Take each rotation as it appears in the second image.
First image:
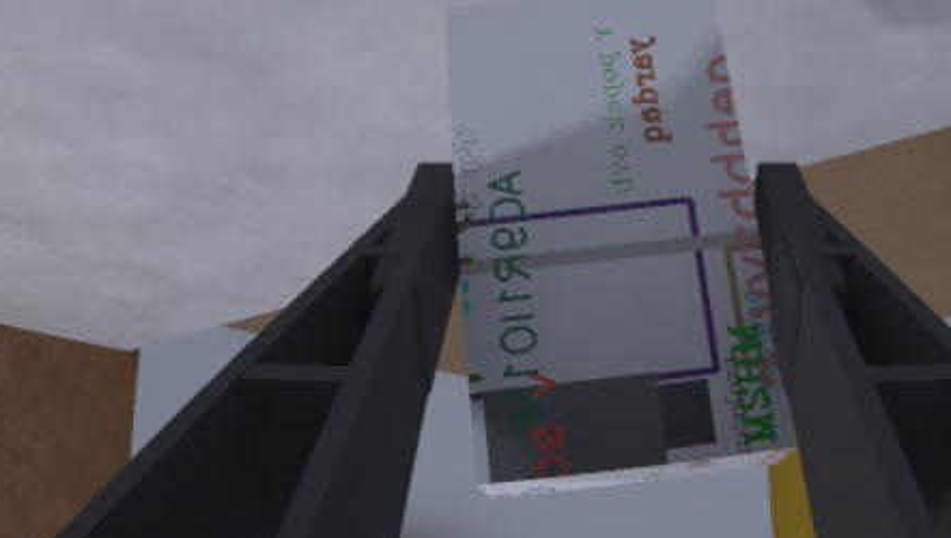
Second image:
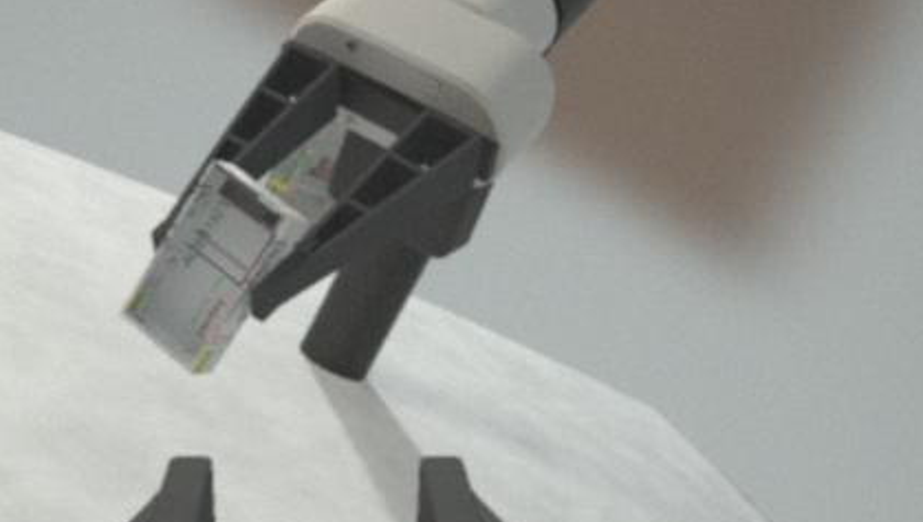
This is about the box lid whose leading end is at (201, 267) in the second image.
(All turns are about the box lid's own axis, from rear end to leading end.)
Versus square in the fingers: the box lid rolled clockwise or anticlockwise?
clockwise
